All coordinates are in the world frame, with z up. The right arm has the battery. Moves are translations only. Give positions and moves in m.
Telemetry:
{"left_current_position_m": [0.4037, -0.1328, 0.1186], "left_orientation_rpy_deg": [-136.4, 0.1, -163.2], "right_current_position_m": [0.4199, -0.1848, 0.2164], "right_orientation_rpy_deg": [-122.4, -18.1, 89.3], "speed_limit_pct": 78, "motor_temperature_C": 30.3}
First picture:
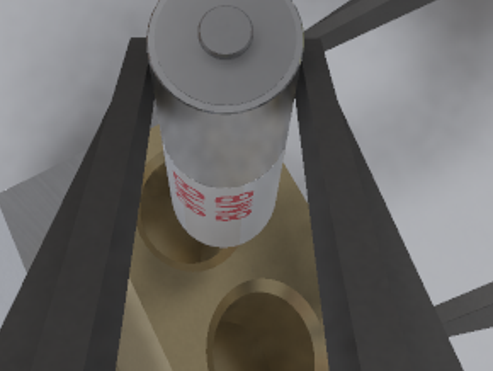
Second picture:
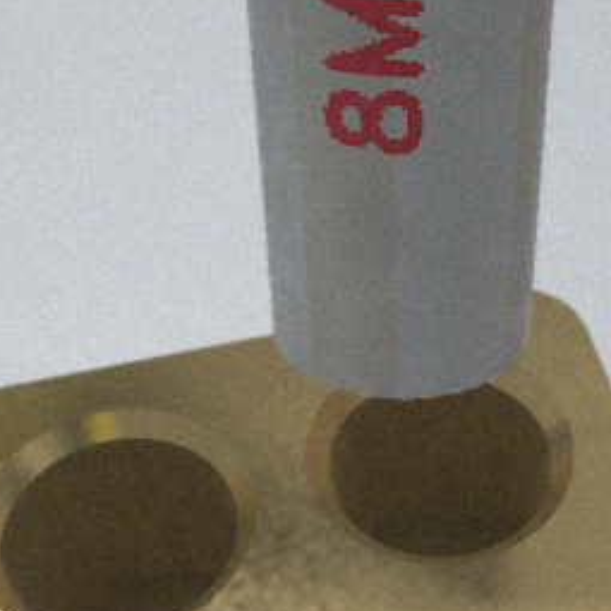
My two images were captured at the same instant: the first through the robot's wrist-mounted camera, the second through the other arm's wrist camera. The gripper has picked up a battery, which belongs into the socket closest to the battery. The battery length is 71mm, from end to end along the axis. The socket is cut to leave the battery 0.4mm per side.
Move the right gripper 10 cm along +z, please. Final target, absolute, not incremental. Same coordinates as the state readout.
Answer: [0.4199, -0.1848, 0.3164]
